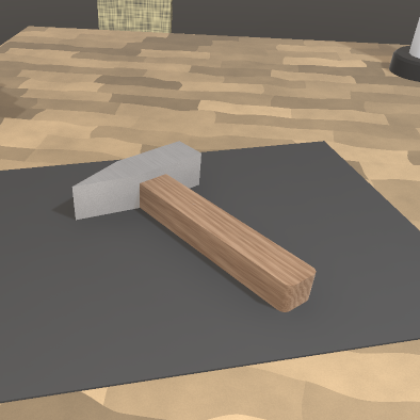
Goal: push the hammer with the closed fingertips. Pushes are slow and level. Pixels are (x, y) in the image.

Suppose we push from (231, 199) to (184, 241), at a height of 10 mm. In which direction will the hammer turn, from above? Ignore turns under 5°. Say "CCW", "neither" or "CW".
CW
